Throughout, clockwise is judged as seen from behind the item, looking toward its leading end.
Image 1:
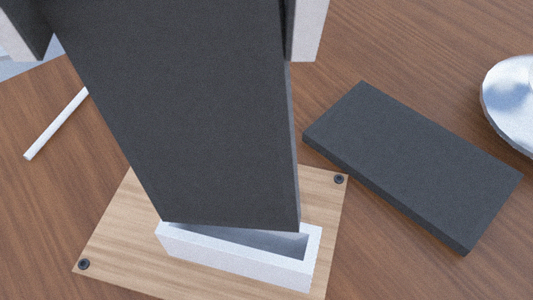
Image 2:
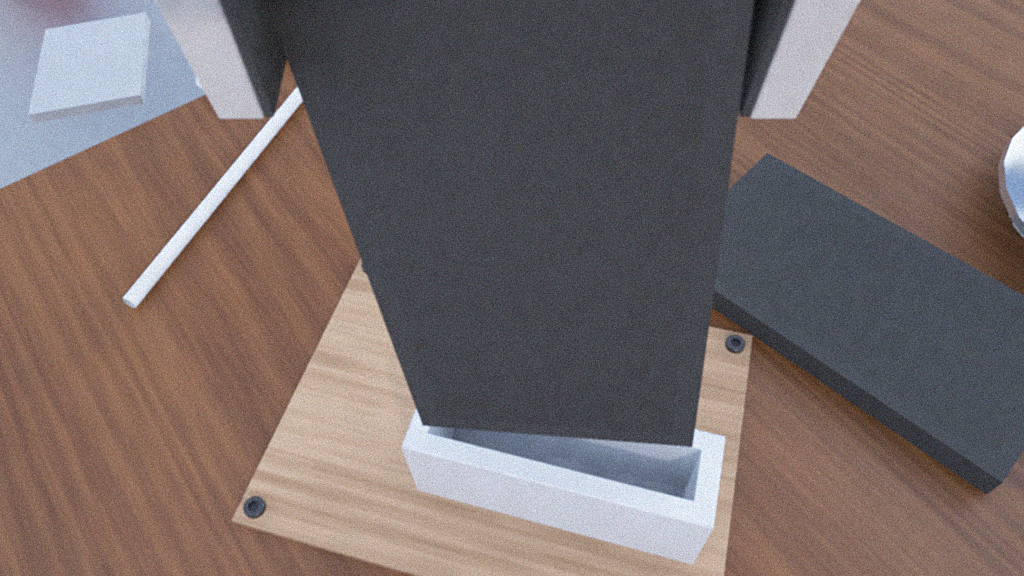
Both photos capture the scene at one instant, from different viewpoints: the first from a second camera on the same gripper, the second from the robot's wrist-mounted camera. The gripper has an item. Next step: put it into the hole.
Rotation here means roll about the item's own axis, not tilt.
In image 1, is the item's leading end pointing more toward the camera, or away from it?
away
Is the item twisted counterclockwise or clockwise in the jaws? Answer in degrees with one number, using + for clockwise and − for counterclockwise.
9
